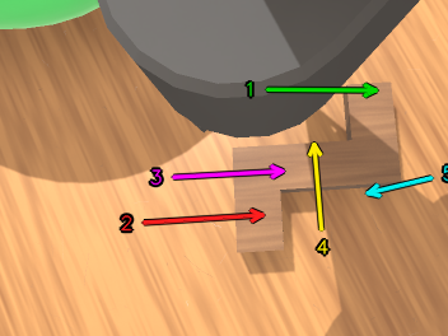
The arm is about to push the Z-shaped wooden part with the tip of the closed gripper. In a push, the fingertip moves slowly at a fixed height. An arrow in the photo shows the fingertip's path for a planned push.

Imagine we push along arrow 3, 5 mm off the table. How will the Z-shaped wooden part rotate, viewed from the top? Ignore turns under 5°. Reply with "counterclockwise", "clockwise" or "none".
none
